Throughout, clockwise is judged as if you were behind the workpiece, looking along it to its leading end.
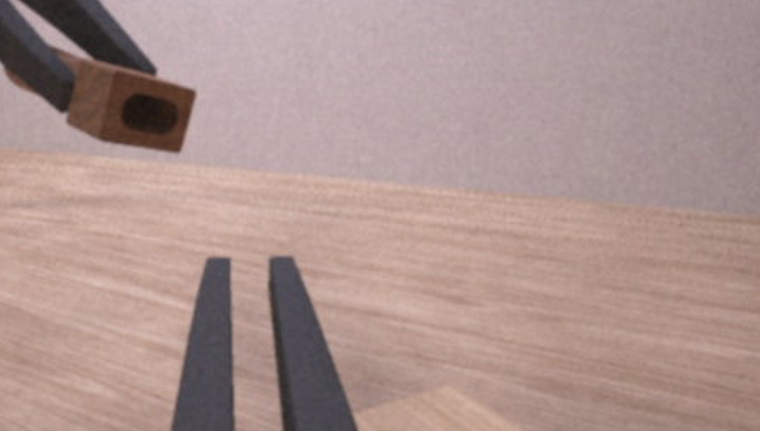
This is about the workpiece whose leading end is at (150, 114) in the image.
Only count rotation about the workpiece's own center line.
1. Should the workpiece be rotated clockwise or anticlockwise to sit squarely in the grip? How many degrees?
Clockwise, 19°
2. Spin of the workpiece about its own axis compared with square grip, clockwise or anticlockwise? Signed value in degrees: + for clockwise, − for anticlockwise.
-19
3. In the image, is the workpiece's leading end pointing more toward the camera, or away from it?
Toward
